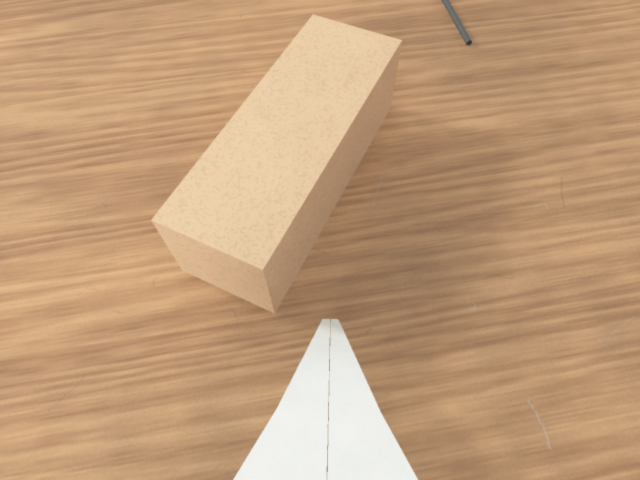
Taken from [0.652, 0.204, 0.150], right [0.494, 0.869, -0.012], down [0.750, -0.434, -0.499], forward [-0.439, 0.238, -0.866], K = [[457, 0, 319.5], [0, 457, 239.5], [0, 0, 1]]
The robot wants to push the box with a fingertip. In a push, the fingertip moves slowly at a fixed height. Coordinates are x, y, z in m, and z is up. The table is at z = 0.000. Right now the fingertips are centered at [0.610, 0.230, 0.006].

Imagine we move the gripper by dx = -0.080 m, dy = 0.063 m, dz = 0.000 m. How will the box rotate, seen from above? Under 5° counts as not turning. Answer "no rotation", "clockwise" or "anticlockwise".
anticlockwise

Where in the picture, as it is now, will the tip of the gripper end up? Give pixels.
[361, 105]

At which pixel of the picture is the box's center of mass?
[295, 151]

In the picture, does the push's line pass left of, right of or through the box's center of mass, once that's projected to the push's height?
Right of it
